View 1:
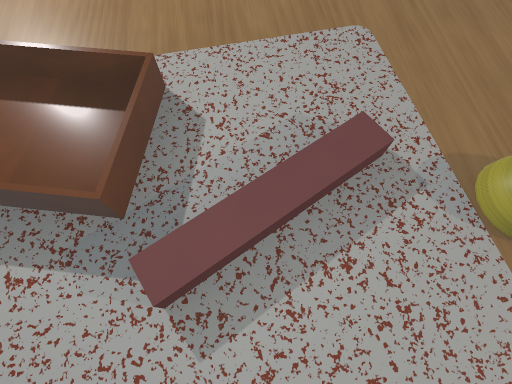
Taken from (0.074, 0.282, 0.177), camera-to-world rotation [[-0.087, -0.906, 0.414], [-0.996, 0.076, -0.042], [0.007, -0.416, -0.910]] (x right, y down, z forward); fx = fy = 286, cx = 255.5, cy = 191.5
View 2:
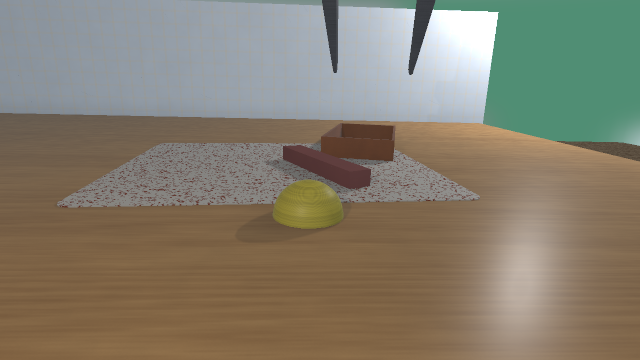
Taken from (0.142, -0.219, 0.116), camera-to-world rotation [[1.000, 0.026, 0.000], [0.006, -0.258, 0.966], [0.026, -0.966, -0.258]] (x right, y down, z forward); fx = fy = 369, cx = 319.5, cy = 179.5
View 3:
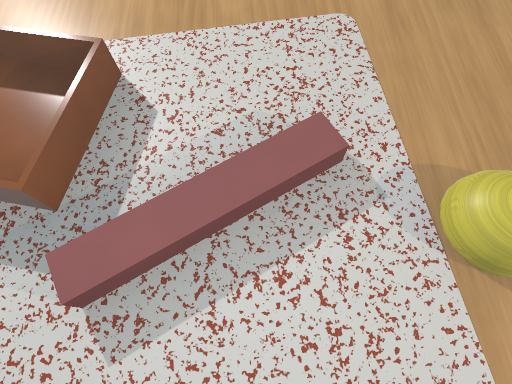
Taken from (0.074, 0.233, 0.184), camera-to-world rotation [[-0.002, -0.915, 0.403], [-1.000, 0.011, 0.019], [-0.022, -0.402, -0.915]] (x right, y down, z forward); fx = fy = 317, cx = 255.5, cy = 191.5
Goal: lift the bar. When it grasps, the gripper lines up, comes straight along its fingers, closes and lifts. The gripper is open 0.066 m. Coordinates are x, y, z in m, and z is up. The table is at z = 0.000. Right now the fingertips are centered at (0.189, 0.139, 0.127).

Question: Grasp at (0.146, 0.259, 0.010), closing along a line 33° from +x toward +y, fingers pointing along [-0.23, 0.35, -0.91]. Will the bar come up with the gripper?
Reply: Yes.
